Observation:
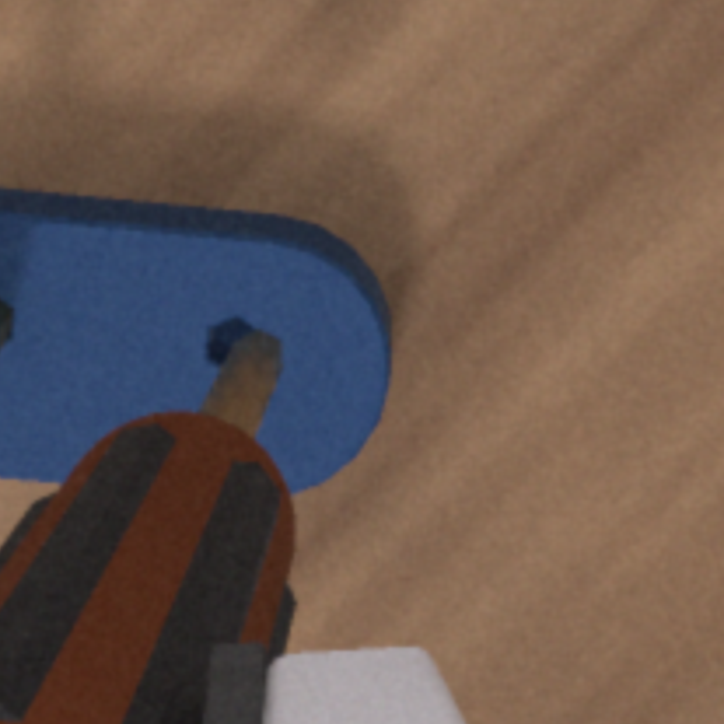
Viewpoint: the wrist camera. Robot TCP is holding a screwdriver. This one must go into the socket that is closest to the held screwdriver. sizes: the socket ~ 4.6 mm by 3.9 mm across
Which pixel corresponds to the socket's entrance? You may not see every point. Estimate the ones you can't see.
(233, 345)
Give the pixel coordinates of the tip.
(258, 355)
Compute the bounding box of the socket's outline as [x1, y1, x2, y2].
[207, 318, 260, 372]
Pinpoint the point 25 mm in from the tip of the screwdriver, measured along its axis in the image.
(228, 421)
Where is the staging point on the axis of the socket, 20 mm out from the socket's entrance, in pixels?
(208, 442)
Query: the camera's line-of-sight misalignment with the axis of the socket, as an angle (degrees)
20
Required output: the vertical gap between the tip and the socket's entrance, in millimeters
9.3
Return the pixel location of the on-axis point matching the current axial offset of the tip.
(222, 387)
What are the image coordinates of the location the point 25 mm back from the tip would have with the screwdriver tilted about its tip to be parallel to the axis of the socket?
(228, 489)
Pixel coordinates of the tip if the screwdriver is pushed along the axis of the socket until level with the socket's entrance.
(268, 314)
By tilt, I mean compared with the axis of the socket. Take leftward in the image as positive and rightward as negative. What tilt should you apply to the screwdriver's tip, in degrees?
2°
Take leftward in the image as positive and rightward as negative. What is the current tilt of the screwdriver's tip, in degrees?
-2°
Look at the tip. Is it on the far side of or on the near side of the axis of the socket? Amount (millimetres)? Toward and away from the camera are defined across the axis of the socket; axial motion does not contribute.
3.0 mm to the near side
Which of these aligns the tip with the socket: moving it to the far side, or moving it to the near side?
Far side
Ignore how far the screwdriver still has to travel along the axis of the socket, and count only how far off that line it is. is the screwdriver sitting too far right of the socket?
yes
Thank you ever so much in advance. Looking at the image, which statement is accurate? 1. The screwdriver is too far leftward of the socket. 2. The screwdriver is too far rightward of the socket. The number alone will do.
2
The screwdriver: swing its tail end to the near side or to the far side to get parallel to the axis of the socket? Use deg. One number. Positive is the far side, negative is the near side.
+10
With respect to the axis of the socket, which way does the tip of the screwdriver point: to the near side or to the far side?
Far side
